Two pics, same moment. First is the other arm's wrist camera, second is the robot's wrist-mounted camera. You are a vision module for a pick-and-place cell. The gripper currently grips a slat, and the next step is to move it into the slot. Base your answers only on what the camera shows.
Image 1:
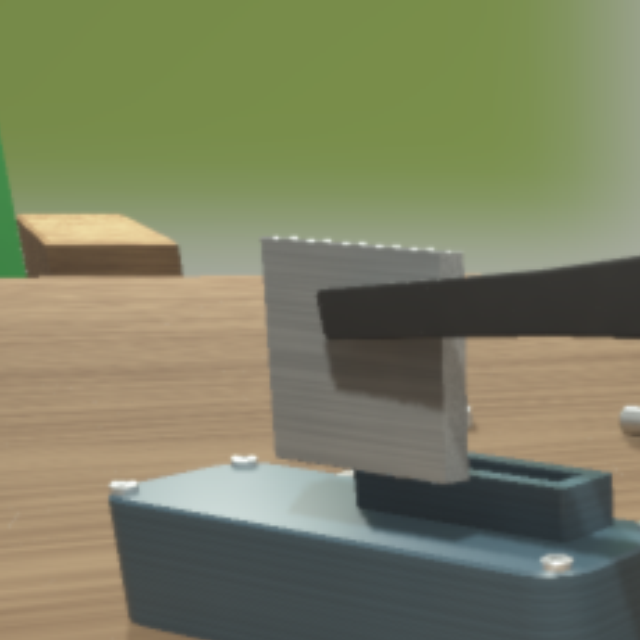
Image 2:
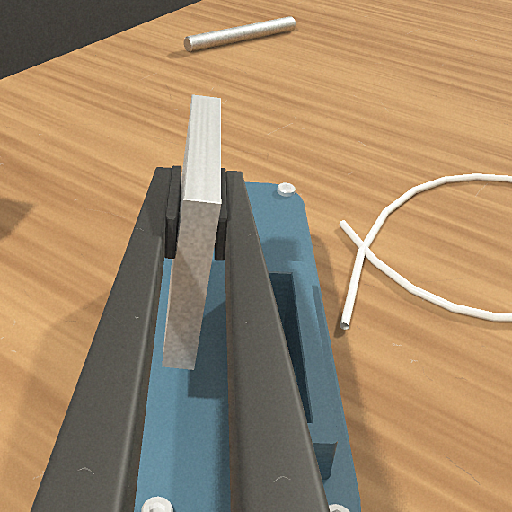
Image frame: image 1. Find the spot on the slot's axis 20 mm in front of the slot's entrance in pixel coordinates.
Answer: x=474, y=364

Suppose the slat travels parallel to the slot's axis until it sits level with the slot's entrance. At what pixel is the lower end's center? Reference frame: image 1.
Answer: x=371, y=478

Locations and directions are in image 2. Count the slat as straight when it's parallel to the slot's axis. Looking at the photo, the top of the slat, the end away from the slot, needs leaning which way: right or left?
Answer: left

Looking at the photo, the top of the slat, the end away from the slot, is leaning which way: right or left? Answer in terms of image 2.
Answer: right

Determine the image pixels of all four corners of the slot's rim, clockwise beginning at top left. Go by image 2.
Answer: x=256, y=271, x=290, y=272, x=311, y=422, x=266, y=420

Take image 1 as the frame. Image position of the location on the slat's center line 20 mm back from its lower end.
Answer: x=365, y=363

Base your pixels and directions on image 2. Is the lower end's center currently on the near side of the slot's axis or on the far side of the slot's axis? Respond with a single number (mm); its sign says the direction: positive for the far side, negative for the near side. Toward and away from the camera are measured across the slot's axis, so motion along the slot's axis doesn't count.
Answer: 7

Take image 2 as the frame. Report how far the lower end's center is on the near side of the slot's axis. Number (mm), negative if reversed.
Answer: -7

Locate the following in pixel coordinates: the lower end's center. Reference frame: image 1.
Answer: x=370, y=469

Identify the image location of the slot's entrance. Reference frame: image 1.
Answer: x=480, y=464

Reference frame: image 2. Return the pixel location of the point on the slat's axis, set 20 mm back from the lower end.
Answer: x=192, y=228

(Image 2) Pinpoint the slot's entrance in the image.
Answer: x=280, y=337

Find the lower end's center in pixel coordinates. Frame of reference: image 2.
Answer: x=182, y=298

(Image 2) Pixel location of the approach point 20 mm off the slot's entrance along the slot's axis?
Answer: x=290, y=265

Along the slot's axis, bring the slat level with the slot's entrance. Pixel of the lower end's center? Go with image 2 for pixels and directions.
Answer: x=182, y=304
